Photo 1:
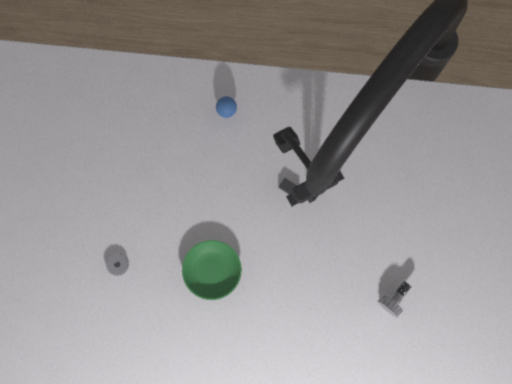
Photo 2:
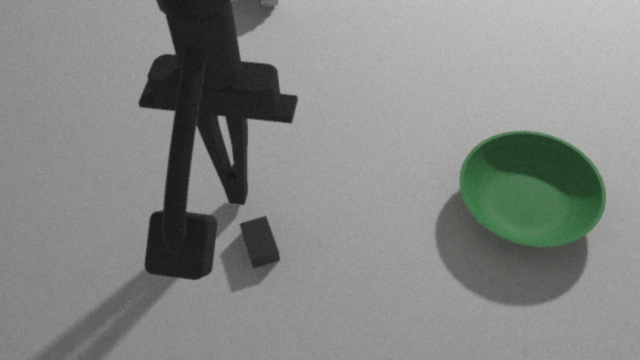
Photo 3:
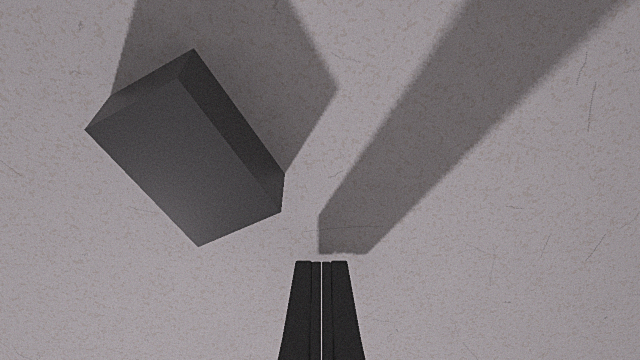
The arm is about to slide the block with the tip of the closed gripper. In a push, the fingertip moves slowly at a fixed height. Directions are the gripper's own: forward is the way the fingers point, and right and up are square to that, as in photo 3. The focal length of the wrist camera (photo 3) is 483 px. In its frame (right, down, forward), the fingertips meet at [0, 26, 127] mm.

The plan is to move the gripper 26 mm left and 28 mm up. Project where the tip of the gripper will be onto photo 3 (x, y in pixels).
[210, 198]

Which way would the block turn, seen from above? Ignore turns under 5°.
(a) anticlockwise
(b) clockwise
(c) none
b
